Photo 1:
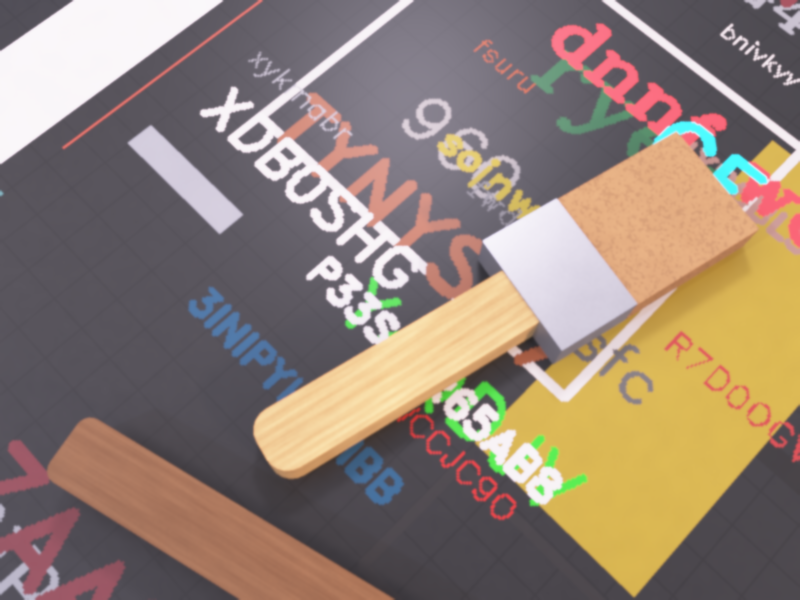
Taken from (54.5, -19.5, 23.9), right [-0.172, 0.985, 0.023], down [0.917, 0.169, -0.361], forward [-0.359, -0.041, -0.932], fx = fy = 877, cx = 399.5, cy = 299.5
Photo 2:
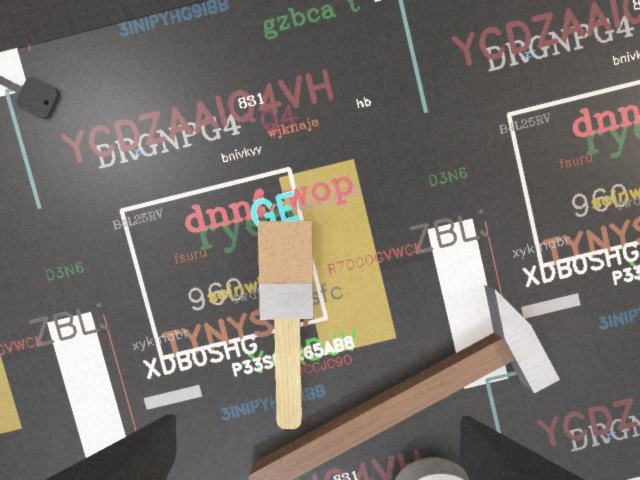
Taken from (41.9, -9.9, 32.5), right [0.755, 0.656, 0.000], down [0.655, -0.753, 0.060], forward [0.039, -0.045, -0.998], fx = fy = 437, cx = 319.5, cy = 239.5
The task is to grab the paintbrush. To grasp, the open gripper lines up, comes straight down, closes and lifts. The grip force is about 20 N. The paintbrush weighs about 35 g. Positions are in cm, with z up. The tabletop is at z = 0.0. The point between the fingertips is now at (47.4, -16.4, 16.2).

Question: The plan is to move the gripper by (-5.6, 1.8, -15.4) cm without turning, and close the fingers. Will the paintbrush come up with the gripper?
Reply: Yes.
